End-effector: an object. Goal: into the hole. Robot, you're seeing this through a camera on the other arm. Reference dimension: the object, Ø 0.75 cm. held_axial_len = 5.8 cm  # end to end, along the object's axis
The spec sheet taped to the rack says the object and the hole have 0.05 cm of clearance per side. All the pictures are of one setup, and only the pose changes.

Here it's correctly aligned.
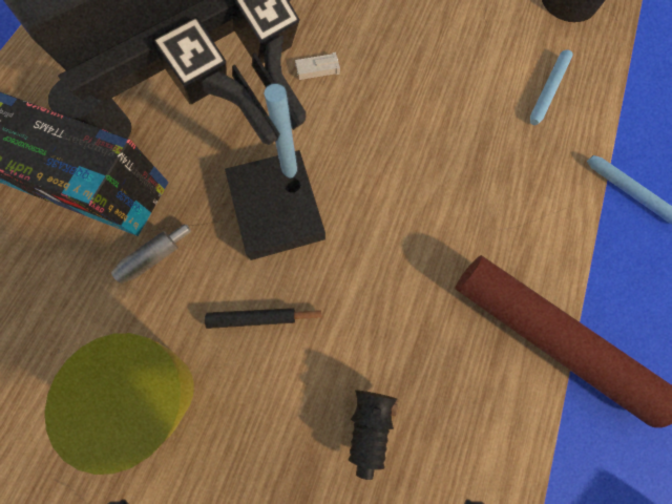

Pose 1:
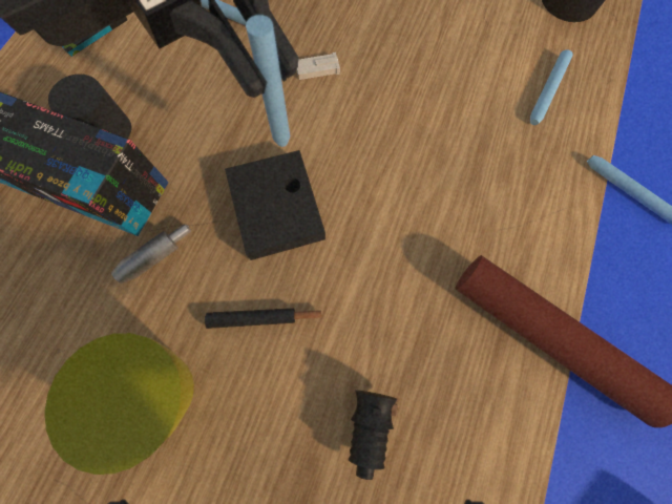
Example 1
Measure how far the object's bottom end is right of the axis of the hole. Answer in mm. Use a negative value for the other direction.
-0.8
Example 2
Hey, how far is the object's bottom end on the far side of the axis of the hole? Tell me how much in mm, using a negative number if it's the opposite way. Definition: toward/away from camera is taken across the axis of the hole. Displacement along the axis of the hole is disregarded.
1.9
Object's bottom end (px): [282, 141]
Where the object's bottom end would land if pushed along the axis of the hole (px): [290, 182]

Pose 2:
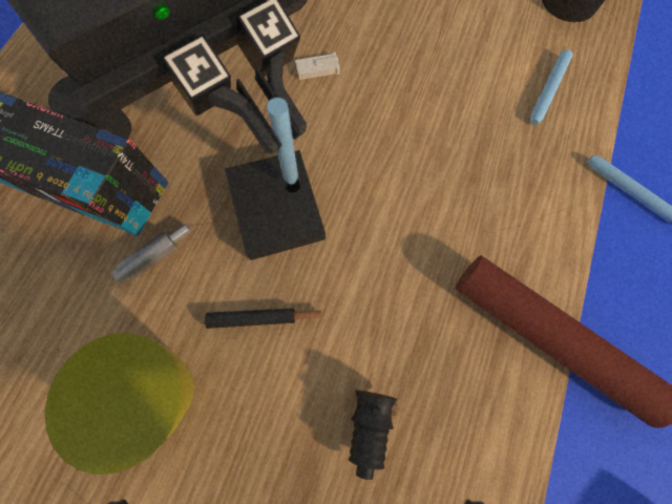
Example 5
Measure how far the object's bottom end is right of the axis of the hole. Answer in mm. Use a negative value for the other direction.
-0.1
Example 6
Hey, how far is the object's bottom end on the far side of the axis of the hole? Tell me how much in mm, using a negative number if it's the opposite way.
0.2
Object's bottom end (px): [291, 179]
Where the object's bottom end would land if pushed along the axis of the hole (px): [292, 185]

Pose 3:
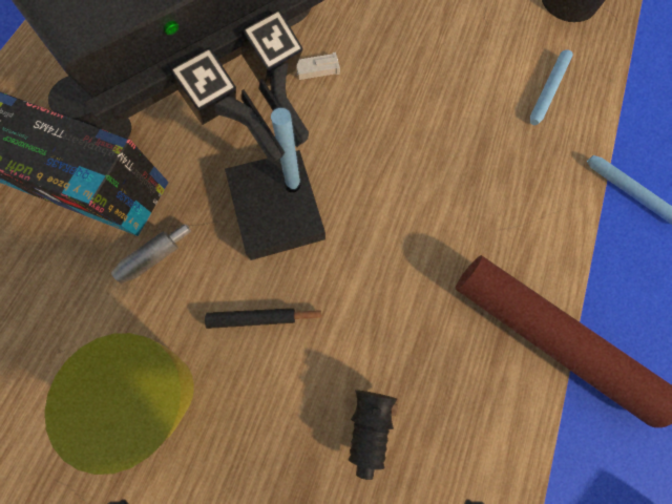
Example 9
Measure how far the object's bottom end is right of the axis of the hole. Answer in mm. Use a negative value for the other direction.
0.4
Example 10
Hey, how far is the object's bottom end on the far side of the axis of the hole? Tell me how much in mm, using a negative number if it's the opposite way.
0.1
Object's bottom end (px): [293, 185]
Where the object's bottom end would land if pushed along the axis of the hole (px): [293, 185]

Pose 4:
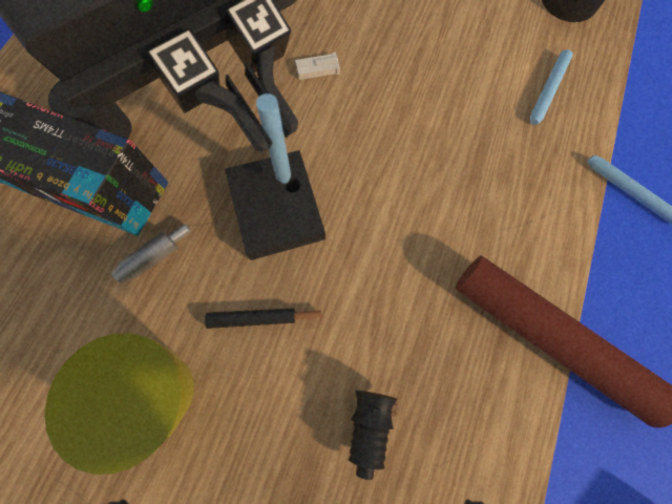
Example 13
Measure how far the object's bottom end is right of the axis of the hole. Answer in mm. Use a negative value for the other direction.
-3.5
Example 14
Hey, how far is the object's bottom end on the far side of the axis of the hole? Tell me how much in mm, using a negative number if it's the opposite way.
-0.8
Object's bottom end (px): [284, 179]
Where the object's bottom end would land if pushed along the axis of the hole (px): [286, 188]

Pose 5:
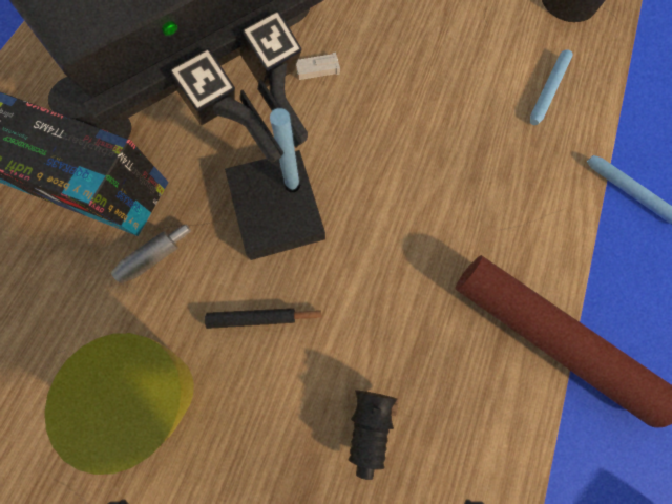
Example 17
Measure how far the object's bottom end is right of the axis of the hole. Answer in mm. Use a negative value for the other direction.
0.0
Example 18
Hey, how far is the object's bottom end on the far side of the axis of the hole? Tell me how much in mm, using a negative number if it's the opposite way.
-0.1
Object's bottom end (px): [292, 185]
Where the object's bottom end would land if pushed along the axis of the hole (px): [292, 185]

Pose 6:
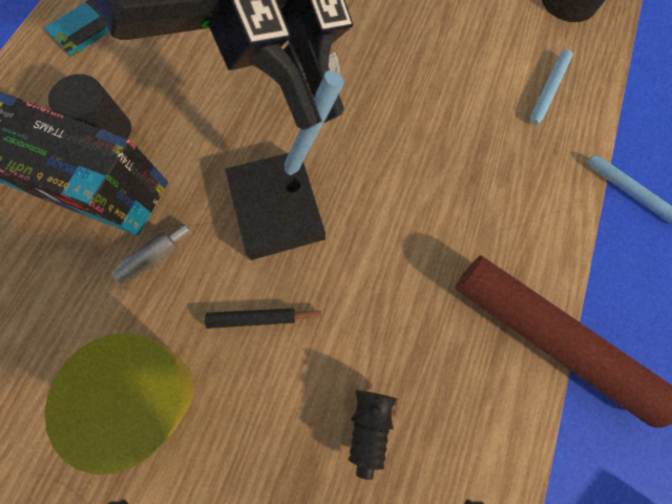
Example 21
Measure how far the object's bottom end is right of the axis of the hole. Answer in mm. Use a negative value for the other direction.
-0.1
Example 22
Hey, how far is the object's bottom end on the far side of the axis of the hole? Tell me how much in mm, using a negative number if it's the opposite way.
0.2
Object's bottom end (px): [289, 170]
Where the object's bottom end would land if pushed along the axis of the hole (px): [292, 185]

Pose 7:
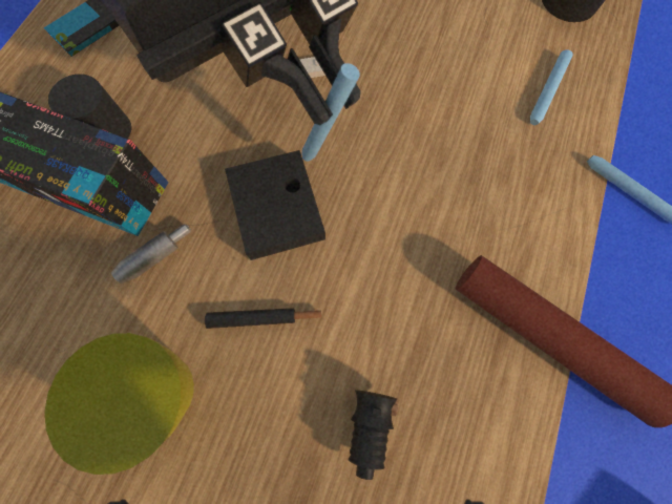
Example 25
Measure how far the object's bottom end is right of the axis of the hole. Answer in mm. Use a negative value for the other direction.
9.2
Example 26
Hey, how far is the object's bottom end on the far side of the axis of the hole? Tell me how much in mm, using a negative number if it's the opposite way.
8.9
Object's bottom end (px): [306, 157]
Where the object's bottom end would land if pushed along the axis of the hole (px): [307, 168]
